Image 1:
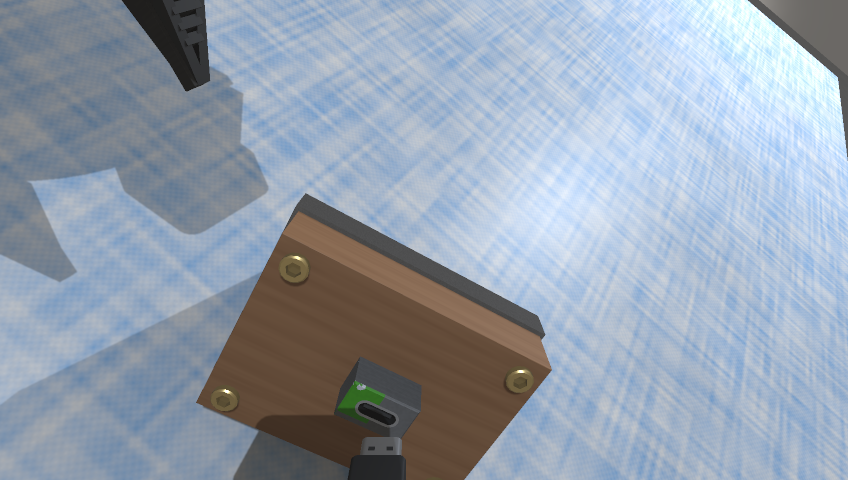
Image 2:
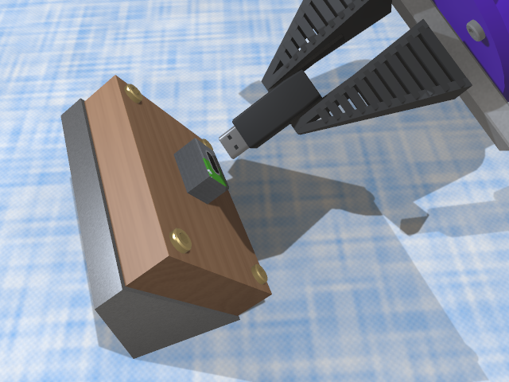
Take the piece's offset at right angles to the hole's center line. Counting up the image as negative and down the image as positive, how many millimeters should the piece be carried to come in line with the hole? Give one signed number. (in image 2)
+1.0 mm
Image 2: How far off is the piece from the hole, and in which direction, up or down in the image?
1.0 mm up
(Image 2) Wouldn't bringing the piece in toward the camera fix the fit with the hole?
Yes
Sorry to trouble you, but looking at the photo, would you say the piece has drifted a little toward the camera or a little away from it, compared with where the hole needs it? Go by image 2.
away
